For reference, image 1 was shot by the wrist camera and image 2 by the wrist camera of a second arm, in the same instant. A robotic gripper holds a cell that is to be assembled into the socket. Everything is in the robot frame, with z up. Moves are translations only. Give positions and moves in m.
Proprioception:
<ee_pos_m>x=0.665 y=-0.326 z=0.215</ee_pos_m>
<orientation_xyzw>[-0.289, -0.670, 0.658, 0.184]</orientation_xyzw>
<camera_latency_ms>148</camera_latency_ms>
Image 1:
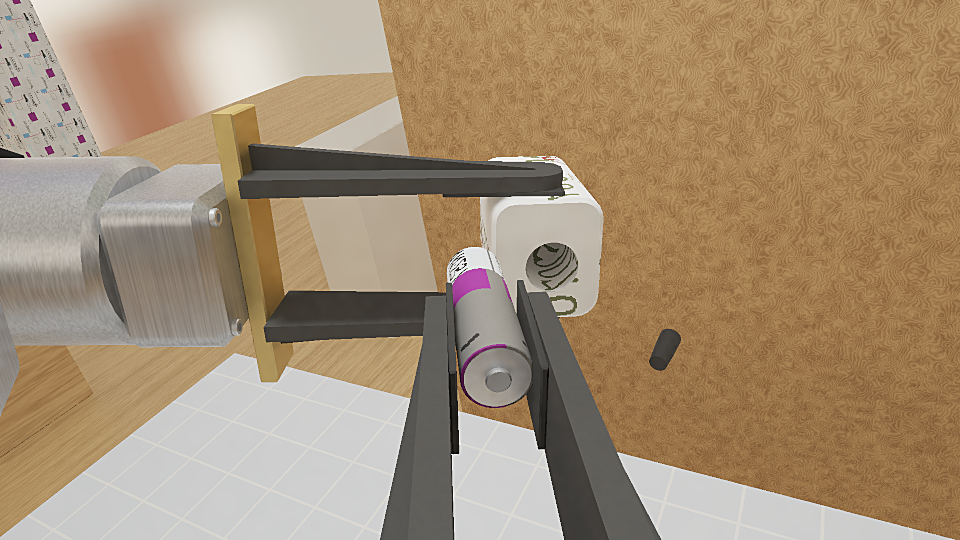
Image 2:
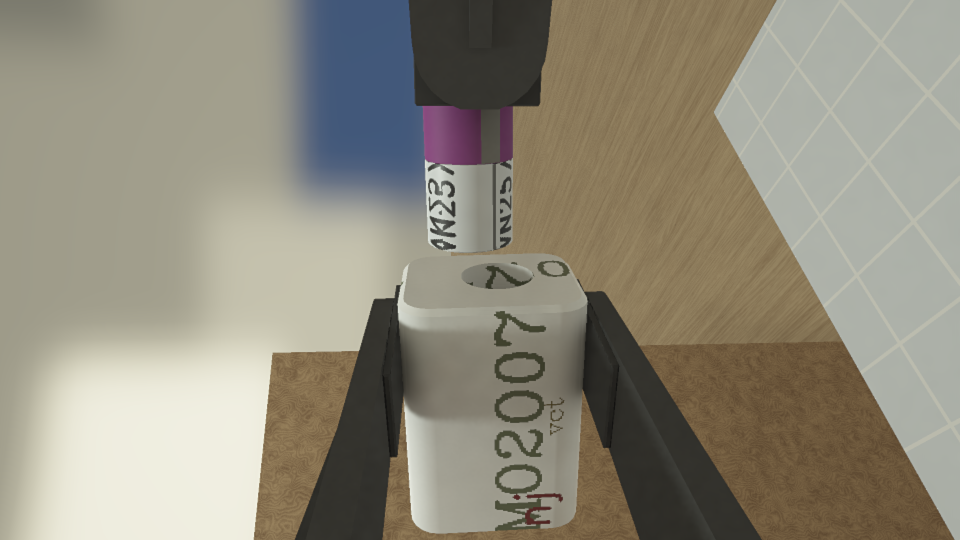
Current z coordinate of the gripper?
0.215 m
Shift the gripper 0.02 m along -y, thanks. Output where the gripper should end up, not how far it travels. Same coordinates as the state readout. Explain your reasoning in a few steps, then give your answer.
Now at x=0.665 y=-0.326 z=0.215
Move by x=0.000 y=-0.020 z=0.000
x: 0.665 + 0.000 = 0.665
y: -0.326 - 0.020 = -0.346
z: 0.215 + 0.000 = 0.215
=> x=0.665 y=-0.346 z=0.215
